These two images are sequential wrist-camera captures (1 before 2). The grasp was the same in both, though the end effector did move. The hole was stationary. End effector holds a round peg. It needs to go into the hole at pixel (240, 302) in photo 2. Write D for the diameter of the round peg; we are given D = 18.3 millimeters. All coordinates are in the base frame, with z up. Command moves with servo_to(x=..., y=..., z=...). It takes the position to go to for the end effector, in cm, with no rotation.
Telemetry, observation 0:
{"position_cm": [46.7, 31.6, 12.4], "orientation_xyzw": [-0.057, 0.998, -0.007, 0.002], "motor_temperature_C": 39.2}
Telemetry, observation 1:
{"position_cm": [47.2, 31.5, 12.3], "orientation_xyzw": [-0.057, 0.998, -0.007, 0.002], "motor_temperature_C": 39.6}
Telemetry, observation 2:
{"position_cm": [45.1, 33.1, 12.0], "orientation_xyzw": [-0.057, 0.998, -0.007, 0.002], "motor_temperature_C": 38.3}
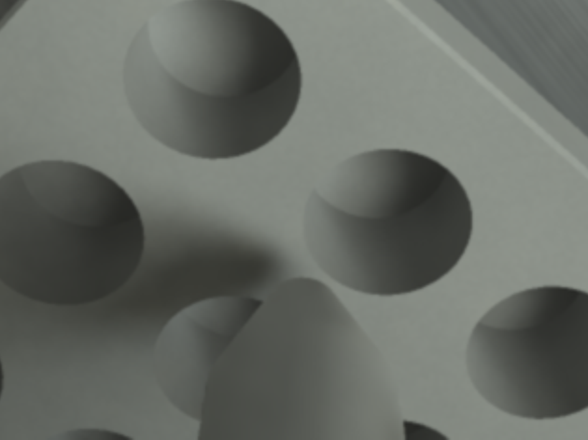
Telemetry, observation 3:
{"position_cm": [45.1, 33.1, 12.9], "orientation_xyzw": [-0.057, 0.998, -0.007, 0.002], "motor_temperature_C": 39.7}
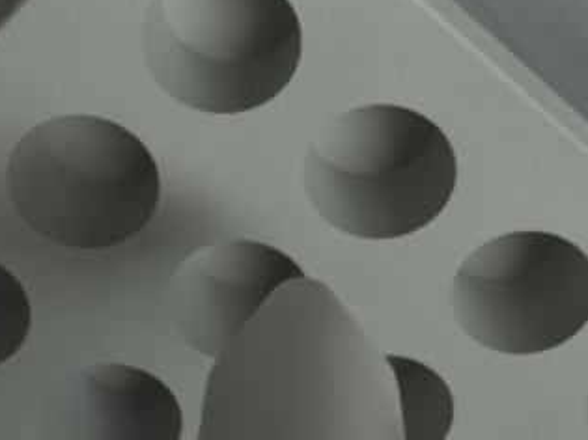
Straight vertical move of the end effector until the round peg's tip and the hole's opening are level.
servo_to(x=45.1, y=33.1, z=11.3)

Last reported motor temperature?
39.7 C

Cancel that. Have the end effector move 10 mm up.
servo_to(x=45.1, y=33.1, z=13.9)
